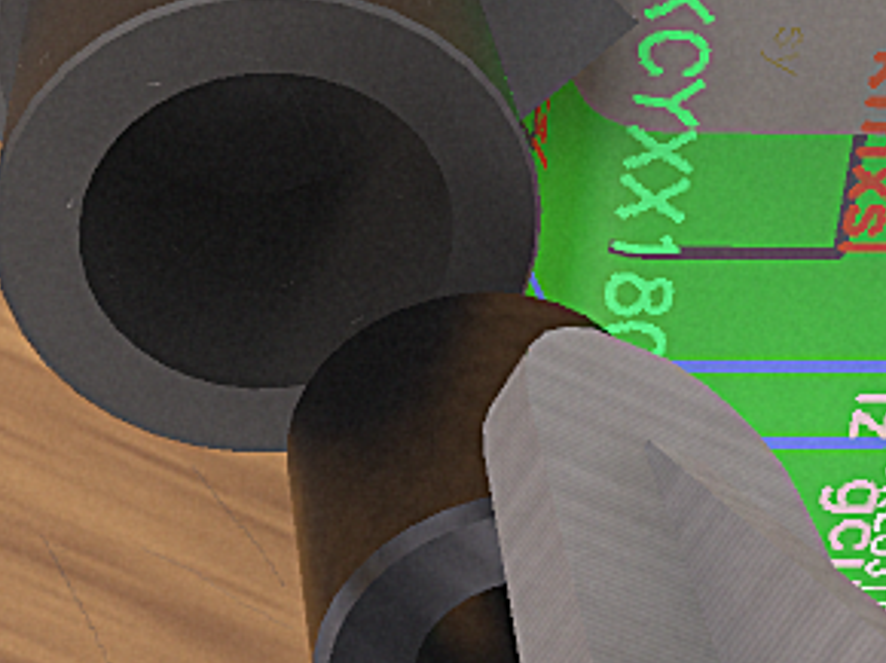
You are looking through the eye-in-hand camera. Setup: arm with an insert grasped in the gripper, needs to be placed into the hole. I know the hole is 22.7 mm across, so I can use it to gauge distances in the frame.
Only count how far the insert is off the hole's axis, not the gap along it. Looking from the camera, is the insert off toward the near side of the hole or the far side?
Far side
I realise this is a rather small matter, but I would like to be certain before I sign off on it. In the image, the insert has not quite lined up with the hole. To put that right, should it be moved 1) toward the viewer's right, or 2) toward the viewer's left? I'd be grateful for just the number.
2
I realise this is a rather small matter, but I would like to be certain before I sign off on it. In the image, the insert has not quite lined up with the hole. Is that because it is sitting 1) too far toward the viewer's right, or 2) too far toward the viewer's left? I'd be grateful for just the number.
1
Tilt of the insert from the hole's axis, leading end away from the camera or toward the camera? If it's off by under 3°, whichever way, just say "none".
none
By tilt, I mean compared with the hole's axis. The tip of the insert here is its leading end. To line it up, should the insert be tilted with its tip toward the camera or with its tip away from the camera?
Tilt it 2° with its tip away from the camera.
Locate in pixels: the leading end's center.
[469, 442]
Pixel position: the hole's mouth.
[266, 236]
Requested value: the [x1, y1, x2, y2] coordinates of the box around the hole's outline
[79, 73, 453, 387]
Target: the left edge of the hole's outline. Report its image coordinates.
[81, 261]
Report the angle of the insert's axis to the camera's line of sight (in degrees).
45°
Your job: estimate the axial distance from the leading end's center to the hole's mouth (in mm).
8 mm
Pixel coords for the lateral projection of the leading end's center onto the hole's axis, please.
[272, 319]
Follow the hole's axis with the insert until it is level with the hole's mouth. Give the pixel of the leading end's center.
[451, 354]
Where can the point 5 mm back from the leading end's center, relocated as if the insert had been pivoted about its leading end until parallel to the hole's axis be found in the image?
[483, 508]
